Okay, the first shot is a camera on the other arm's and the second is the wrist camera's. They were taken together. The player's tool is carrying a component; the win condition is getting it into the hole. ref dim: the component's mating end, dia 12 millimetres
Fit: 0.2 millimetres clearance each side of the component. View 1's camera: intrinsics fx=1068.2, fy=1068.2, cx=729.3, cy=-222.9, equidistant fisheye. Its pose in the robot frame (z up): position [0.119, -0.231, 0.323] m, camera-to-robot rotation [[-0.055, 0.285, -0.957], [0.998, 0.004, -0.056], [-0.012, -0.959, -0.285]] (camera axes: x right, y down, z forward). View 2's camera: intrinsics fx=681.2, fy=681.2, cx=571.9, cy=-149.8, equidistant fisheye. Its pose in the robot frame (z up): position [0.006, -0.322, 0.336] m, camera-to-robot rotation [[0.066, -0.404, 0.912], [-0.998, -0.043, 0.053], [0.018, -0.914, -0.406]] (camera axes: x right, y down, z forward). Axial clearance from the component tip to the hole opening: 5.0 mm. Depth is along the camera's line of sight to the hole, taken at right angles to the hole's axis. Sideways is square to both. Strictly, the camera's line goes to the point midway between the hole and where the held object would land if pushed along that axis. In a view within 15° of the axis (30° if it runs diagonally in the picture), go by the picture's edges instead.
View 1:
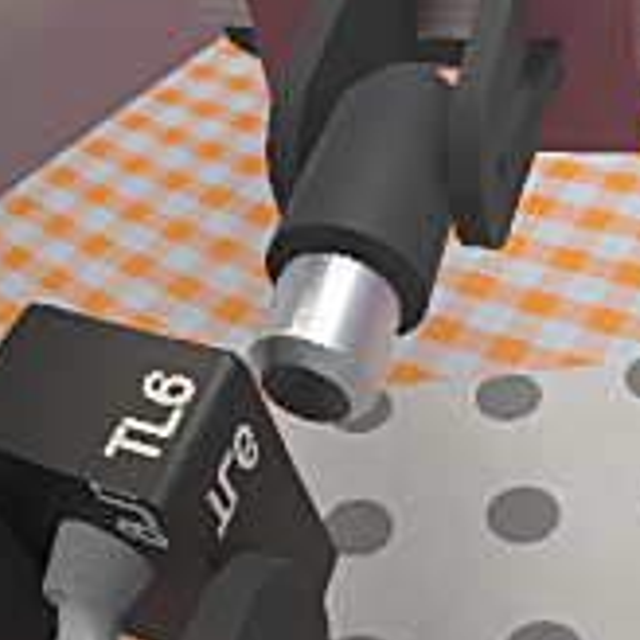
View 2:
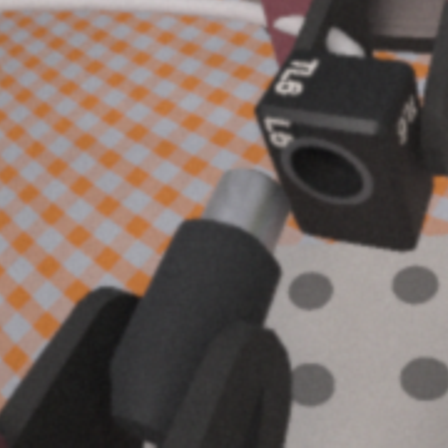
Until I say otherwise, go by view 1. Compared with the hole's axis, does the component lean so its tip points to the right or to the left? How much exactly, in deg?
3° right
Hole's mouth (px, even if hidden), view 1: [181, 408]
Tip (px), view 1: [305, 394]
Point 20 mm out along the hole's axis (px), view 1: [263, 259]
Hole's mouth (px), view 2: [326, 172]
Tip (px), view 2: [258, 186]
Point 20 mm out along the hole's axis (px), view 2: [280, 272]
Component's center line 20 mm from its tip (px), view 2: [214, 286]
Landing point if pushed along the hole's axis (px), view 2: [270, 164]
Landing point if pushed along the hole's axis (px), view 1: [286, 437]
